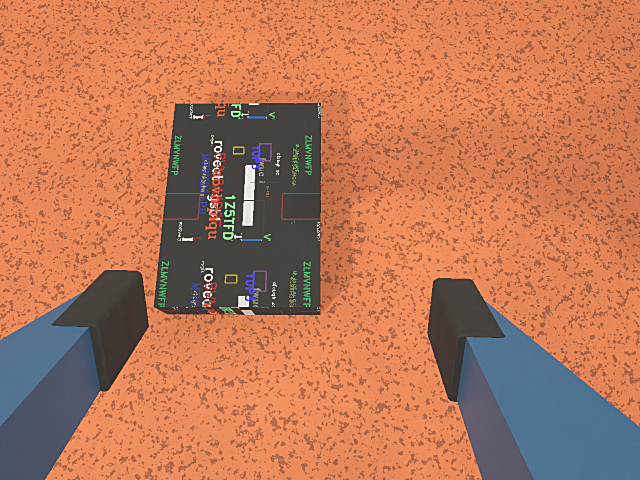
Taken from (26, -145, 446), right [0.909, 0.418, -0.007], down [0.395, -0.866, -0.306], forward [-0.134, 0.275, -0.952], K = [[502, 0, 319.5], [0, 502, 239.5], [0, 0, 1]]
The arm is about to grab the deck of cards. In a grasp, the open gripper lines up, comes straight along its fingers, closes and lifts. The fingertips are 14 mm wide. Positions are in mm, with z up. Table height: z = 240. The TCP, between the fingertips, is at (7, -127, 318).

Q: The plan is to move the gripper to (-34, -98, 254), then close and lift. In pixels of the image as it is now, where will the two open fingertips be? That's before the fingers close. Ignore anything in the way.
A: (147, 222) and (327, 226)

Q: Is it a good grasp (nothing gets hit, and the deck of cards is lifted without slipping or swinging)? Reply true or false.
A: true

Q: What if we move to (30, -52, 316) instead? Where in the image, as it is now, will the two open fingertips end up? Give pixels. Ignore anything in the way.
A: (343, 103) and (591, 108)

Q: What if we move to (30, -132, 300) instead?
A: (228, 360) and (486, 368)

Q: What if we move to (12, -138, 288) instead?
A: (174, 357) and (411, 363)
